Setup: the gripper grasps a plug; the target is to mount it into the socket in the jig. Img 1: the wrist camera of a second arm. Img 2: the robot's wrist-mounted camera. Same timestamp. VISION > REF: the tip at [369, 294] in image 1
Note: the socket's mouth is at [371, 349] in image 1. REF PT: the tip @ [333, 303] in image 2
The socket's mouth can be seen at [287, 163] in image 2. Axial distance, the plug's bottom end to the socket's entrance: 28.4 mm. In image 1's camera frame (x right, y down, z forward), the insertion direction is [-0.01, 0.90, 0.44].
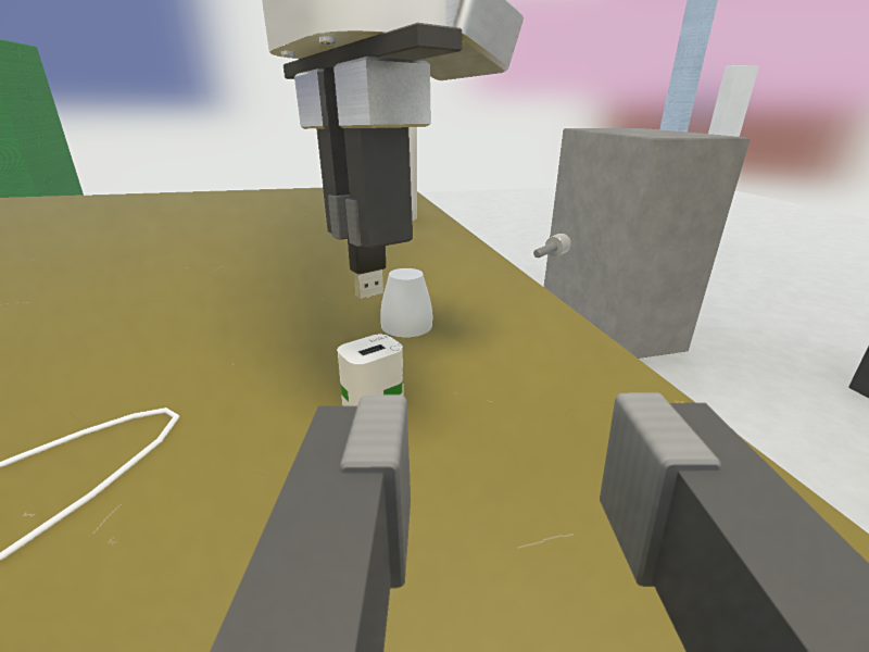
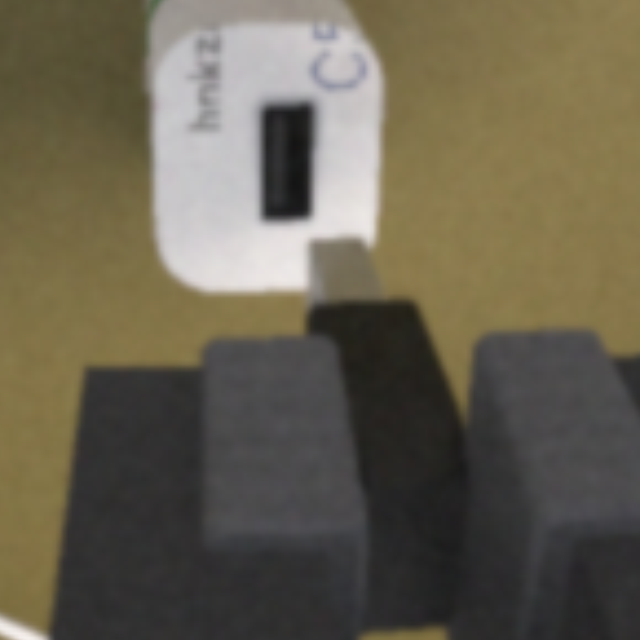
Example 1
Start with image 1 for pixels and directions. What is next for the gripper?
It's lined up and straight, so push it straight in.
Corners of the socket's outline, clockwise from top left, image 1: [357, 351], [380, 344], [386, 348], [362, 356]
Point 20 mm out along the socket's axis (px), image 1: [369, 311]
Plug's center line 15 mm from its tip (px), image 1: [367, 262]
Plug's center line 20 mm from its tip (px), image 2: [376, 449]
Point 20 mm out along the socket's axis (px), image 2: [315, 256]
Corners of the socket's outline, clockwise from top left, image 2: [261, 103], [315, 101], [312, 220], [260, 222]
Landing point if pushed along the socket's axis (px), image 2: [290, 161]
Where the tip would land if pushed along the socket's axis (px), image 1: [372, 350]
